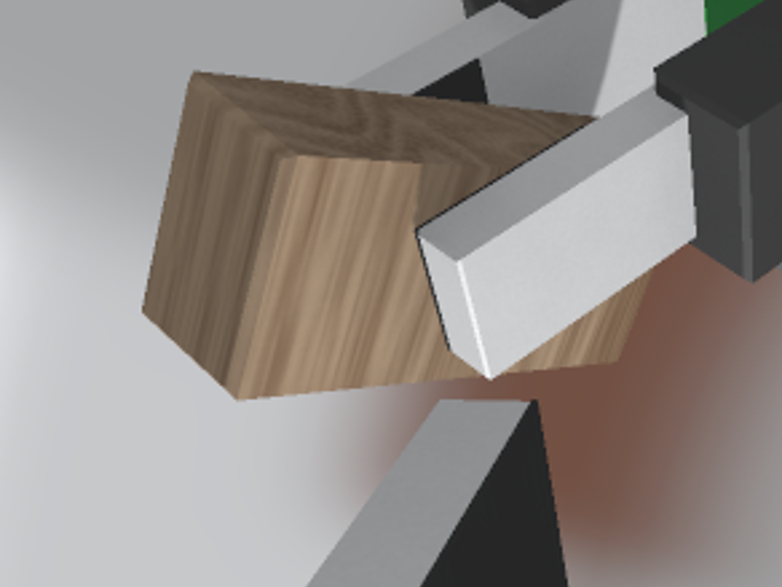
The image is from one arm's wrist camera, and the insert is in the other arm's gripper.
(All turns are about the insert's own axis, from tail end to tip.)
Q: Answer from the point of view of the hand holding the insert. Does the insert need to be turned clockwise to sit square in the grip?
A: Yes
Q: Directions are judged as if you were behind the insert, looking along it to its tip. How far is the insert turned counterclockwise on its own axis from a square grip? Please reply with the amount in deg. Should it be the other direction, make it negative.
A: +3
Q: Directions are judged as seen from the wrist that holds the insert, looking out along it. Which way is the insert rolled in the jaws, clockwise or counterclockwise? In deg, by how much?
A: Counterclockwise, 3 degrees
